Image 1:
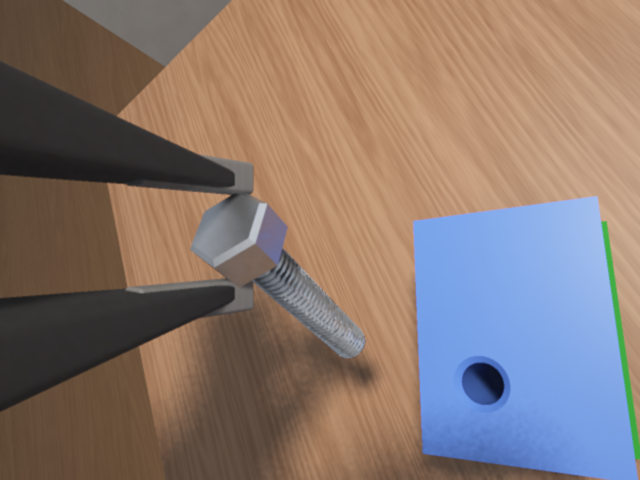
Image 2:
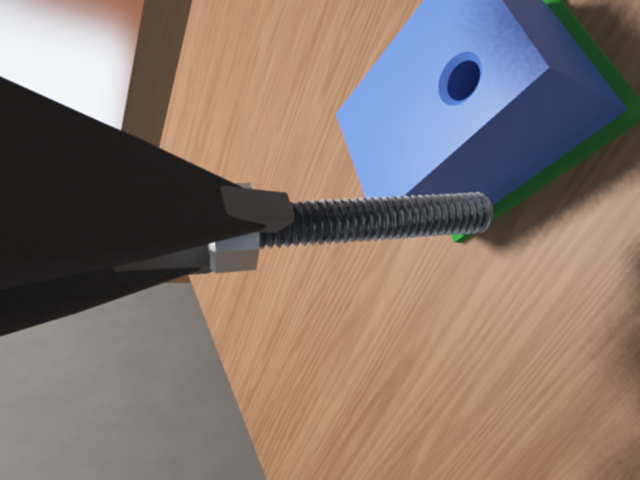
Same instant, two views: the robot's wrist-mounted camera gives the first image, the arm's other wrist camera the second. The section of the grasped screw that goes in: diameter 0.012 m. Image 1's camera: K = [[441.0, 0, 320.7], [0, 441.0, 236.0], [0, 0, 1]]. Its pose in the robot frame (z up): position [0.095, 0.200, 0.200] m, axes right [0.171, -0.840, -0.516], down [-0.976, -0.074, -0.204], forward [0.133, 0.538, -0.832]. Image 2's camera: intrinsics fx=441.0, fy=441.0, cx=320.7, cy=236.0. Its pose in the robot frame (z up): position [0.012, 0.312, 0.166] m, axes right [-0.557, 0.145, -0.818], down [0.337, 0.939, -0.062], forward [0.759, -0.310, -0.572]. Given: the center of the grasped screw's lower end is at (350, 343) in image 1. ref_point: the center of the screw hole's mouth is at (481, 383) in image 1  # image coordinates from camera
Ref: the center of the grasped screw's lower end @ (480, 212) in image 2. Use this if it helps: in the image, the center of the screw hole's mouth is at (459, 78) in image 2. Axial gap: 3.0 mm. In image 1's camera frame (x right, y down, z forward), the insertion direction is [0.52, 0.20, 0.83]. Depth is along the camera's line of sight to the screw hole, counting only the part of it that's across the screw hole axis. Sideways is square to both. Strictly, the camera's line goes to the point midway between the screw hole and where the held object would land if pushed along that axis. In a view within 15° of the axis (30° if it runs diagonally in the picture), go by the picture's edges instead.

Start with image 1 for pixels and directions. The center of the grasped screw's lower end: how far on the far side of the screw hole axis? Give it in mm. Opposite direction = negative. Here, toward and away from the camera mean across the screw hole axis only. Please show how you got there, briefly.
Image 1: tip at (350, 343), screw hole at (481, 383)
Image 2: tip at (480, 212), screw hole at (459, 78)
Let g be the gap along the axis, d the offset away from image 1's camera, and s the offset downward in image 1
s ≈ -16.7 mm
In image 1 it looks 35.7 mm out along the axis: 0.22 g + 0.94 d + 0.25 s = 35.7
In image 2 it looks -22.1 mm out along the axis: 0.69 g - 0.68 d - 0.25 s = -22.1
Solving: g = 3.0 mm, d = 41.7 mm
Answer: 41.7
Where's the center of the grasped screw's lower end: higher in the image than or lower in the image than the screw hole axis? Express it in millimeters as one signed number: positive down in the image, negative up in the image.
-16.7
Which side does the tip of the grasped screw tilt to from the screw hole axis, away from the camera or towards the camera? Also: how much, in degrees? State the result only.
6° away
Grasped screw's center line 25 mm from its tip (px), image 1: (320, 314)
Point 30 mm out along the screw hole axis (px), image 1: (455, 393)
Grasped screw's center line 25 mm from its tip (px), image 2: (401, 217)
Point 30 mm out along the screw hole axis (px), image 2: (389, 50)
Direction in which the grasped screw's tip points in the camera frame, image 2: [0.96, -0.07, 0.27]
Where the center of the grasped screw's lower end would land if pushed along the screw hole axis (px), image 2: (487, 213)
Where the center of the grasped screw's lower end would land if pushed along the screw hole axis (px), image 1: (354, 343)
